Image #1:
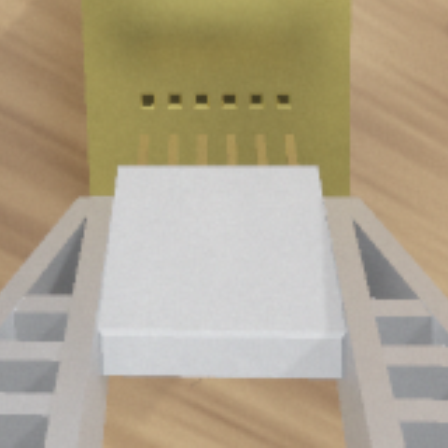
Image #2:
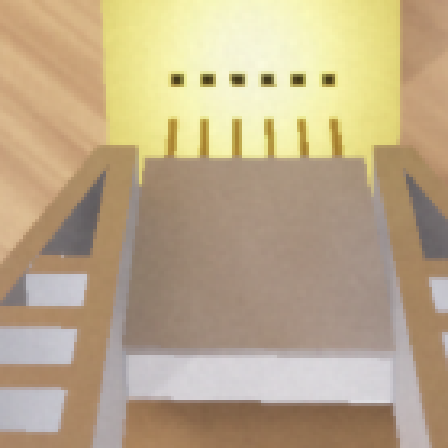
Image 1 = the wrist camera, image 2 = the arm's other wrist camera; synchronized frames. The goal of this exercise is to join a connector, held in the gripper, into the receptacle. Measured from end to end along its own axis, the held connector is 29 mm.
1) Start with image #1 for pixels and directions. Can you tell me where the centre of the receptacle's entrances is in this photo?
[215, 101]
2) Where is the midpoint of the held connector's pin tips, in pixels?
[216, 138]
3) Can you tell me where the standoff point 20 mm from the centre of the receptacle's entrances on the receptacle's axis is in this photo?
[218, 221]
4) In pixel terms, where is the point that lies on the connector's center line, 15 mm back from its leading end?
[218, 235]
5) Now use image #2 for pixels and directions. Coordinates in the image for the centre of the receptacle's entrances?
[252, 79]
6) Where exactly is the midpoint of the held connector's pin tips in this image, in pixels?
[253, 121]
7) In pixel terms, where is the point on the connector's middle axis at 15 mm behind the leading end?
[255, 236]
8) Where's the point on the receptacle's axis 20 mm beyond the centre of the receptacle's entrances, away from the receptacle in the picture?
[256, 220]
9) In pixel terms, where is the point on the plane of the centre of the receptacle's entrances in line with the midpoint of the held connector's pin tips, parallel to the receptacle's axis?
[252, 78]
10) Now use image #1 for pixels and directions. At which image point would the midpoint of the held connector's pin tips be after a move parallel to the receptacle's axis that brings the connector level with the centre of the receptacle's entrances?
[215, 101]
